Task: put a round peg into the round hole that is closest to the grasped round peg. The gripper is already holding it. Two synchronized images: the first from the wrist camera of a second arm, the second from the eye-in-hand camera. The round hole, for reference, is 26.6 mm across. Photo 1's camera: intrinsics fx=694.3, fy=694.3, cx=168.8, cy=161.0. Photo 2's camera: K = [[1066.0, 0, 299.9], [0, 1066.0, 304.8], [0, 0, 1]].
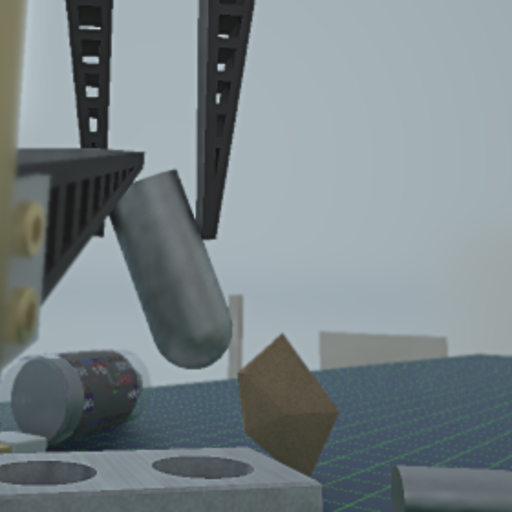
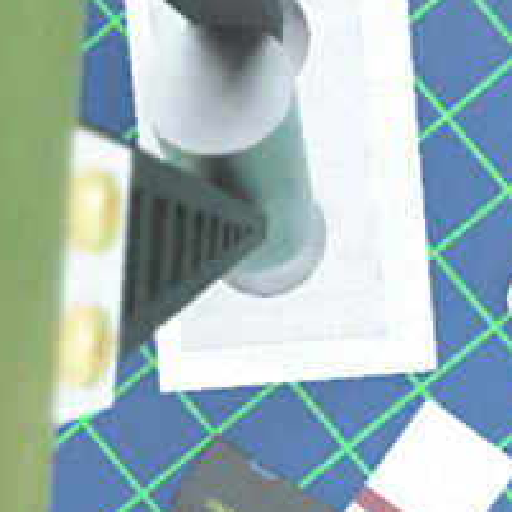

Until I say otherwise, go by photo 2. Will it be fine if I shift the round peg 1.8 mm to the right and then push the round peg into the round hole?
Not yet. That move goes the wrong way. Swing the round peg's rear end 23° toward the bottom of the picture, pivoting on its tip. Shift the round peg 1.8 mm to the left. Then guide it straight in.
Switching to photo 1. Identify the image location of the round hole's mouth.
(202, 466)
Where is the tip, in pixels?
(206, 365)
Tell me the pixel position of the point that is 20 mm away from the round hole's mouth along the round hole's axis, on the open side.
(204, 385)
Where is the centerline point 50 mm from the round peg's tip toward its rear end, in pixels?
(142, 191)
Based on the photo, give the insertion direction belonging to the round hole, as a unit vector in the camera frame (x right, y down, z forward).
[-0.03, 0.98, -0.21]
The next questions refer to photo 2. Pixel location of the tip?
(261, 236)
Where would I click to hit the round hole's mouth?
(264, 235)
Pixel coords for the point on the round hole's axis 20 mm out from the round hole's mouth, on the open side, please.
(254, 232)
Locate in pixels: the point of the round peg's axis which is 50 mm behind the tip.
(220, 95)
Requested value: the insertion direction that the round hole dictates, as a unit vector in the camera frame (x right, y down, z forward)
[0.06, -0.04, 1.00]
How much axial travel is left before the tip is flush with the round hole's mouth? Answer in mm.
25.0 mm
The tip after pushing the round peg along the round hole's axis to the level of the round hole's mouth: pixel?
(272, 239)
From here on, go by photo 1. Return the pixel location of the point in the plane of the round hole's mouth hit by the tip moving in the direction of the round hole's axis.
(204, 465)
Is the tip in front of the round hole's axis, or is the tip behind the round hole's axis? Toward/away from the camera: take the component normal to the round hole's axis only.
Behind
